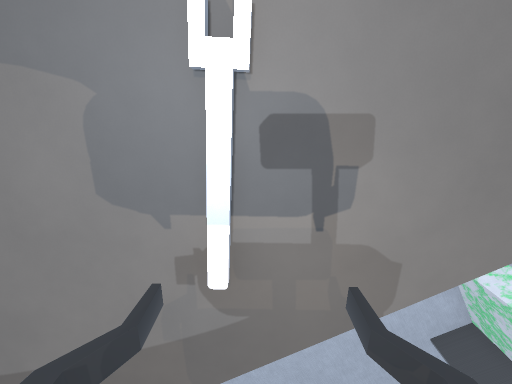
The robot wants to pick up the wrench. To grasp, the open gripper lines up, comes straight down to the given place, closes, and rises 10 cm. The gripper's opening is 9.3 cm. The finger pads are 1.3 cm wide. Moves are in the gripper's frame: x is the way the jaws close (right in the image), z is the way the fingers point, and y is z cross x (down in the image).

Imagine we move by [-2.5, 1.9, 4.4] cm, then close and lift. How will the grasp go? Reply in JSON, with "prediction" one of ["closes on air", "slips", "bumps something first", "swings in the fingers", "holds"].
{"prediction": "holds"}

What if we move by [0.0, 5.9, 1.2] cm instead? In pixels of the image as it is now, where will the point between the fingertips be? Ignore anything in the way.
[253, 361]
